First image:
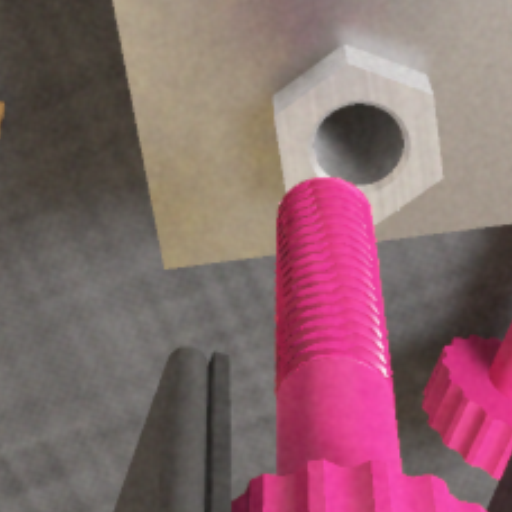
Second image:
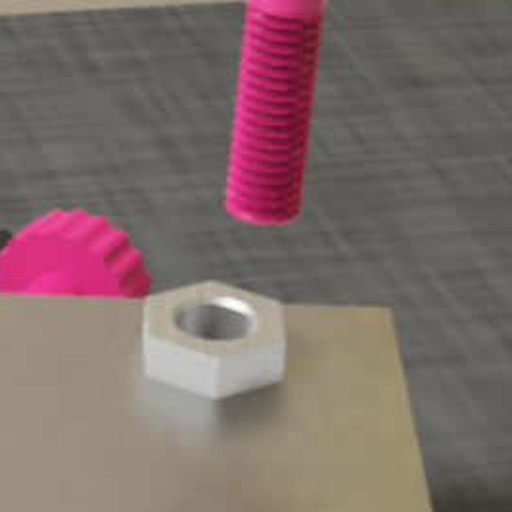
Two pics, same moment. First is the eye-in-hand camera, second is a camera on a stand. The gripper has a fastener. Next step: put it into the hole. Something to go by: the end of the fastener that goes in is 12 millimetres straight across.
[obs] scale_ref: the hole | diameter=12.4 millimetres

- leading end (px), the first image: [324, 215]
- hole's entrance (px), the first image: [359, 147]
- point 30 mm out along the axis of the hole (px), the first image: [380, 258]
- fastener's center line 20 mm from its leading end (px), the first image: [329, 317]
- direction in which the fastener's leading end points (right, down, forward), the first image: [0.04, -0.40, 0.92]
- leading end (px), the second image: [262, 210]
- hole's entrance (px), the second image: [215, 318]
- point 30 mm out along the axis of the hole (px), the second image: [228, 148]
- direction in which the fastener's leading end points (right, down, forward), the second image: [-0.11, 0.91, 0.39]
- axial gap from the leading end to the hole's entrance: 20 mm
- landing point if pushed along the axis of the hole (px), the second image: [252, 323]
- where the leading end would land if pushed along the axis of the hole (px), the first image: [315, 146]
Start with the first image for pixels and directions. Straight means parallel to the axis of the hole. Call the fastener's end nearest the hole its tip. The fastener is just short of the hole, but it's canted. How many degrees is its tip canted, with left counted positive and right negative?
-2°
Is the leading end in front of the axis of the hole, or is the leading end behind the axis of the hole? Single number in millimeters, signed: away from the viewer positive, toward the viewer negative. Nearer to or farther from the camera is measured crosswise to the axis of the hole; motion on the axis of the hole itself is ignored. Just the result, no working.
-1
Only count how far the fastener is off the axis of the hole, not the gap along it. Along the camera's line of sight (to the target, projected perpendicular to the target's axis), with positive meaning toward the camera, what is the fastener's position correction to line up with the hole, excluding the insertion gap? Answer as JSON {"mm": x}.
{"mm": -1}
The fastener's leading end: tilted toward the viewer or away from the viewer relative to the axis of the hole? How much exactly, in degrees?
toward, 5°
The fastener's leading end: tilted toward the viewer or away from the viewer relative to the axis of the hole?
toward
